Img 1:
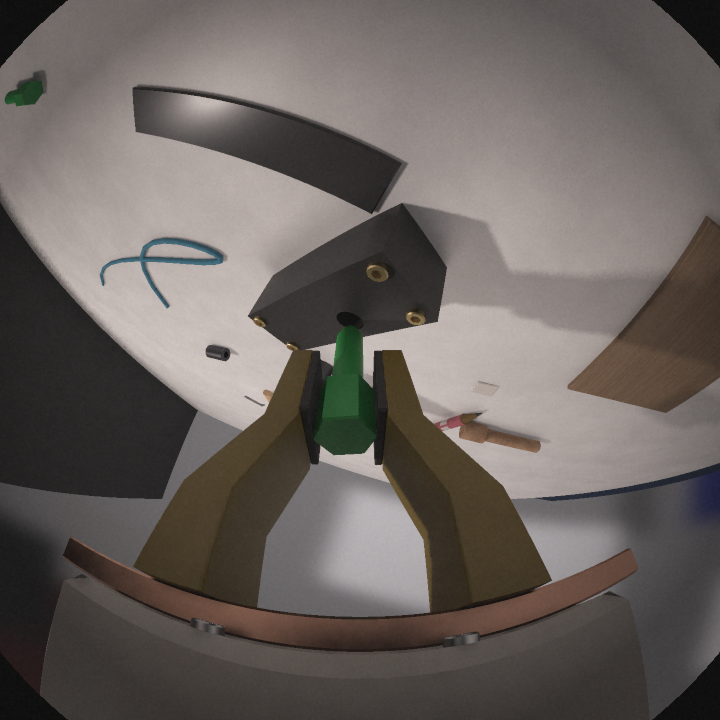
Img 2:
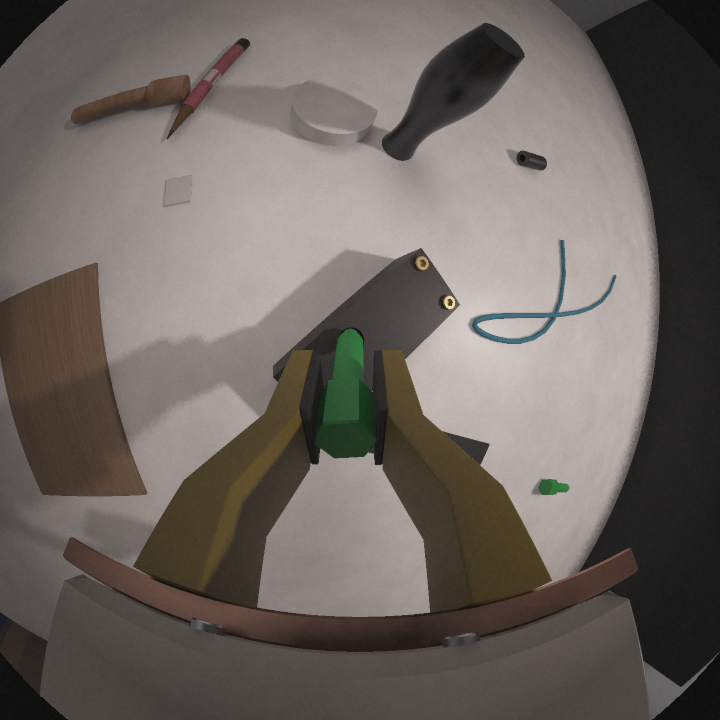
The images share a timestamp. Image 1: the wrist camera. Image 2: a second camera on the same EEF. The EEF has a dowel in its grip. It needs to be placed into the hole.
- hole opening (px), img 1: (349,321)
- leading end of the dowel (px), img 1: (350,331)
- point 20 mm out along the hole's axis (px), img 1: (332,364)
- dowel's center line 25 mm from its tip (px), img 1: (348,369)
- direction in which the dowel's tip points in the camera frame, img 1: [0.00, -0.58, 0.82]
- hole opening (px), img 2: (351,341)
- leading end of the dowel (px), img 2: (350,334)
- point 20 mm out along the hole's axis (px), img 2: (366,345)
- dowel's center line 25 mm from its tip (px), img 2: (348,373)
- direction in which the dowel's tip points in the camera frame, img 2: [0.00, -0.58, 0.82]
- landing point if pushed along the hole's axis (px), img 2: (348,334)
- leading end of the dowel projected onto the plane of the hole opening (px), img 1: (352,325)
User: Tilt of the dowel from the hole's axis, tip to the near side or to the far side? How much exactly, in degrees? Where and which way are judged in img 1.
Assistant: 31° to the far side
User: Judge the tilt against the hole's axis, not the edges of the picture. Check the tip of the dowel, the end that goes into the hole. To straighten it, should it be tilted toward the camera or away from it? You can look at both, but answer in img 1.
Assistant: Toward the camera
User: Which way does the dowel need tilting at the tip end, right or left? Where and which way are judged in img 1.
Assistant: Right
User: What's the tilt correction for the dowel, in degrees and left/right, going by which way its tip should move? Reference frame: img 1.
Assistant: 9° right
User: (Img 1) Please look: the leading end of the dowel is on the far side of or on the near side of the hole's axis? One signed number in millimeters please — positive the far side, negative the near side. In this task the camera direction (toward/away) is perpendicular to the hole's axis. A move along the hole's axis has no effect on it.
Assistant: 2.3
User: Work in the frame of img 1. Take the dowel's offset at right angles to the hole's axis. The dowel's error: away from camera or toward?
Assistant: Away from the camera.
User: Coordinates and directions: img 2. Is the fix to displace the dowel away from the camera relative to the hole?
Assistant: Yes
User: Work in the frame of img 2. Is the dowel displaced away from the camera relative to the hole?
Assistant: No
